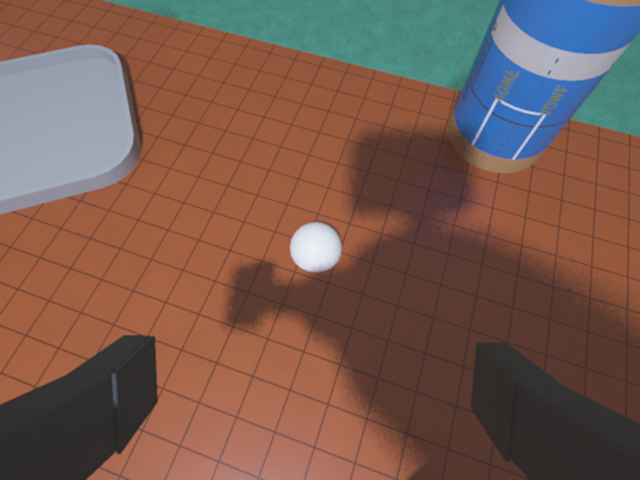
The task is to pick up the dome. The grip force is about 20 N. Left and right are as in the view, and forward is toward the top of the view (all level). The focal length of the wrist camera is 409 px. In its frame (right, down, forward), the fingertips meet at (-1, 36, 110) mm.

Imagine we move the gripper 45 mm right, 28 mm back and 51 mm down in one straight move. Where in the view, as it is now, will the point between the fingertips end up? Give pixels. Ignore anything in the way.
(443, 476)

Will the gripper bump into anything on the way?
No.

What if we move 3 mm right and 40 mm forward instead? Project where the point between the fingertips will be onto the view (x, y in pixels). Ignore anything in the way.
(325, 239)
